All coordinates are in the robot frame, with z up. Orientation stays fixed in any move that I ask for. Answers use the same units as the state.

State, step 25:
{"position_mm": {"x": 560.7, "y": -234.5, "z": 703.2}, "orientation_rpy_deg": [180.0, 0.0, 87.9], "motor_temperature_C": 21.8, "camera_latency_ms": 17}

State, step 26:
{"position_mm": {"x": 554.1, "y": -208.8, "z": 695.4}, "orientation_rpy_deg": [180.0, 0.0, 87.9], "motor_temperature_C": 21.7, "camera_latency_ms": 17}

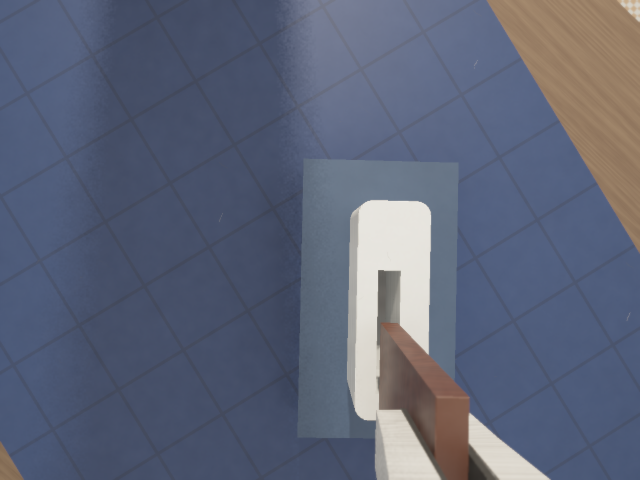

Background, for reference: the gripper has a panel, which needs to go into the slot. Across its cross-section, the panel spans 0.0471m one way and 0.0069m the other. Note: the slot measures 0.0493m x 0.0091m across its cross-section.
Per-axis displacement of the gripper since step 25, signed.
{"x": -6.6, "y": 25.7, "z": -7.8}
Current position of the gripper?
{"x": 554.1, "y": -208.8, "z": 695.4}
